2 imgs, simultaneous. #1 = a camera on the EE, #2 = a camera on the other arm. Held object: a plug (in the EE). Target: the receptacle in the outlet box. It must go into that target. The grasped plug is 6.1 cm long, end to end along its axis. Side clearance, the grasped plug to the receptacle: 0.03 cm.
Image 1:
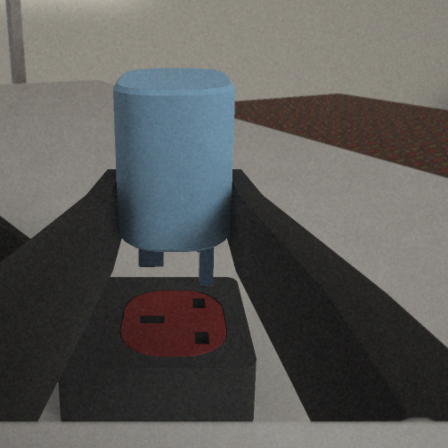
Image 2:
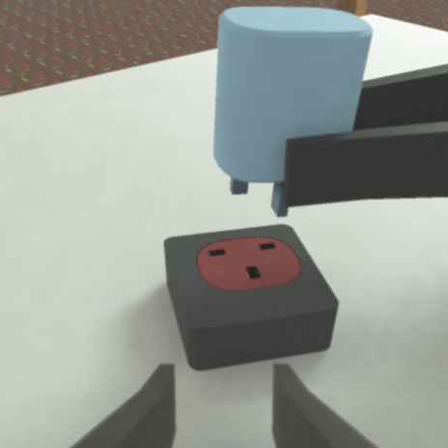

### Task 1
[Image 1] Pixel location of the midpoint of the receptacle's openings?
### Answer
x=173, y=319
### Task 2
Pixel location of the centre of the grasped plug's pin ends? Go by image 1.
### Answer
x=174, y=264
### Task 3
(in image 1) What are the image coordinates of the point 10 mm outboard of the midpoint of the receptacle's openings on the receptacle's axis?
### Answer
x=173, y=293
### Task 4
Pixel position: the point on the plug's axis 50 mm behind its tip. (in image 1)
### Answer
x=174, y=113
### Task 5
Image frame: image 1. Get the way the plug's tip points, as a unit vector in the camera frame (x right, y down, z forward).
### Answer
[0.00, 0.96, 0.29]
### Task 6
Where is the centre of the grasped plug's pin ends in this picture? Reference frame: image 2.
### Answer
x=272, y=202
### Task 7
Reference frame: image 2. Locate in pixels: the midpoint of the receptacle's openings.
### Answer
x=248, y=261
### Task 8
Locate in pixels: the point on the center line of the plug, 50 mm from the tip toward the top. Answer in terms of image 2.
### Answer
x=291, y=57
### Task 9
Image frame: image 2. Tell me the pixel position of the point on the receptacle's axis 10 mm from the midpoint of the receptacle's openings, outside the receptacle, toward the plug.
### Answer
x=249, y=240
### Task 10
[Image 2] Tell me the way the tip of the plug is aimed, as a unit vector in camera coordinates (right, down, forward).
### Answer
[-0.06, 0.73, 0.68]
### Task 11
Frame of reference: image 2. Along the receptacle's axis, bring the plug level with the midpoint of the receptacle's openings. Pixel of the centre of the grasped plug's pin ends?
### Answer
x=268, y=258
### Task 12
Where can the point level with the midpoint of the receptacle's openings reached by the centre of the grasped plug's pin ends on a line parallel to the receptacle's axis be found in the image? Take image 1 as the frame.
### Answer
x=174, y=333
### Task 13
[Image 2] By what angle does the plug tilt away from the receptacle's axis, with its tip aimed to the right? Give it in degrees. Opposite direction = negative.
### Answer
-3
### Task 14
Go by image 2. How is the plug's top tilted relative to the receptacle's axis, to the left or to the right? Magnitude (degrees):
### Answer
right, 3°
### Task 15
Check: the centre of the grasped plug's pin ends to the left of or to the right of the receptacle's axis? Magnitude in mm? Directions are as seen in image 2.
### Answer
right, 8 mm
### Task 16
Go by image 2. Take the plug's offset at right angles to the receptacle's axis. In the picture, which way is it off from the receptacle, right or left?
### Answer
right
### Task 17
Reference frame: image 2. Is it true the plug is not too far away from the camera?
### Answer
No
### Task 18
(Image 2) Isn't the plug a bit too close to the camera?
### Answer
No
